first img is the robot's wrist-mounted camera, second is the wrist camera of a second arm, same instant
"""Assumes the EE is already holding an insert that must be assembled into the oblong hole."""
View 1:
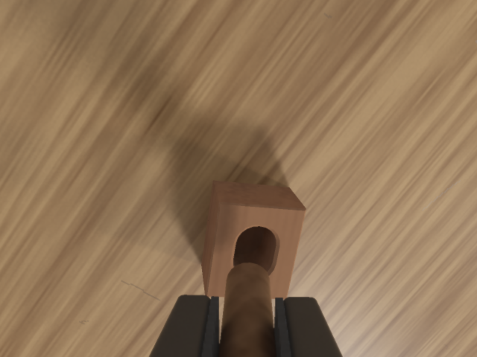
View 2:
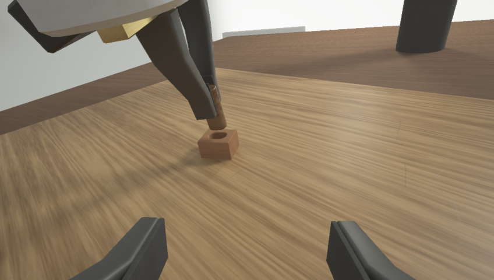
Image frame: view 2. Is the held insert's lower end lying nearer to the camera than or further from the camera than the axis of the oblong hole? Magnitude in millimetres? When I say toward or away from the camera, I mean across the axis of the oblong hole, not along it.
4 mm nearer
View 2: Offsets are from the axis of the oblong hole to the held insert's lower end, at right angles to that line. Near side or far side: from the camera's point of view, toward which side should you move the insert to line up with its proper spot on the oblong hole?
Far side
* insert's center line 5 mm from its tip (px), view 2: (216, 121)
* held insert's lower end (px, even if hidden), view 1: (247, 289)
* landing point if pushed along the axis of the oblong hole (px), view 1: (240, 266)
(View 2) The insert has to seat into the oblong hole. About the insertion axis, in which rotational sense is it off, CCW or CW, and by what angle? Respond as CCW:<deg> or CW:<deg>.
CCW:3.2
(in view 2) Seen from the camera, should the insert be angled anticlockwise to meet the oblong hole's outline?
No
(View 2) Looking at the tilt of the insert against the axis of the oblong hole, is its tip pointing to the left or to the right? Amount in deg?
5.5° right
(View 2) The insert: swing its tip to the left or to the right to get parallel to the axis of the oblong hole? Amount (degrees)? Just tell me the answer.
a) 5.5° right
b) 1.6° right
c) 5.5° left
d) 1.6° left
c
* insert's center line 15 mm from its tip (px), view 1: (246, 335)
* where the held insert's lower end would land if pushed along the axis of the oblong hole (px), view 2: (220, 137)
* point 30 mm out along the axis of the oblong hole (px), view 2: (209, 98)
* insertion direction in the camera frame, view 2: [0.13, 0.85, 0.51]
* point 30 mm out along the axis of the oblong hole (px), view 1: (289, 344)
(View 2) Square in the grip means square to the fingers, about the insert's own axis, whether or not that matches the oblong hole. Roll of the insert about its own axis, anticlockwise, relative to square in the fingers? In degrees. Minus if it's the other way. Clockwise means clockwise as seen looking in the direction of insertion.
-5.1
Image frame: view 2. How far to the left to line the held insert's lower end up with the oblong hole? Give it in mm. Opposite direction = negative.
+2
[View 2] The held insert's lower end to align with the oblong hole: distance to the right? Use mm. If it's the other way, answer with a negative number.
-2
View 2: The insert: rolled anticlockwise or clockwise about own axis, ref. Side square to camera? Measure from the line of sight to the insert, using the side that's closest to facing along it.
clockwise
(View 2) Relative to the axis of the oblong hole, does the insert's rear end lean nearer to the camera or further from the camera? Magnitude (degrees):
9.3° nearer
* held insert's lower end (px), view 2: (218, 126)
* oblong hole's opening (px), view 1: (255, 254)
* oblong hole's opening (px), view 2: (217, 135)
